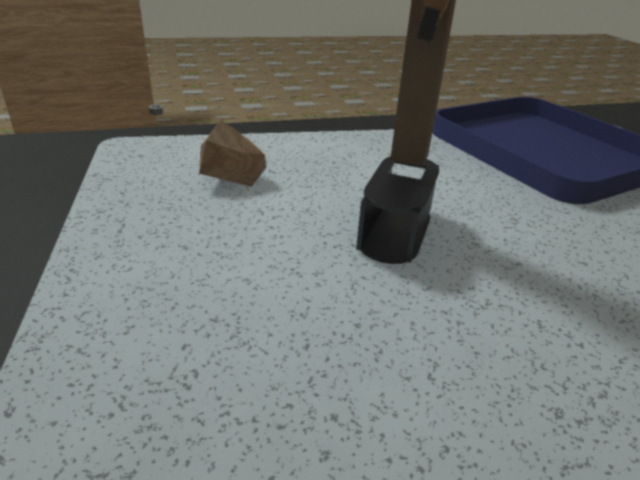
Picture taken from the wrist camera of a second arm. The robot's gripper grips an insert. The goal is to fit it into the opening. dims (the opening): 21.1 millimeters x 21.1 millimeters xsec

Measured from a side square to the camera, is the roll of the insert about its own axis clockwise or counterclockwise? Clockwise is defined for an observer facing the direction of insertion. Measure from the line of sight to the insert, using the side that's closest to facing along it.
clockwise

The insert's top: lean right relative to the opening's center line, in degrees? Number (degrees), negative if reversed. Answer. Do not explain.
0

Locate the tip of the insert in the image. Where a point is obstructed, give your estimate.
(409, 157)

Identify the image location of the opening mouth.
(407, 169)

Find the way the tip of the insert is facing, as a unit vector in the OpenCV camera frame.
[-0.05, 0.84, 0.54]

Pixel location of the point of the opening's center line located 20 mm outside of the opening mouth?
(412, 140)

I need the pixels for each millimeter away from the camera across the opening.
0.6

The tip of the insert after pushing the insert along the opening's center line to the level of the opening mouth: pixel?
(407, 169)

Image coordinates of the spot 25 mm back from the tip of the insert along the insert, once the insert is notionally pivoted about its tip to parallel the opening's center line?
(415, 119)
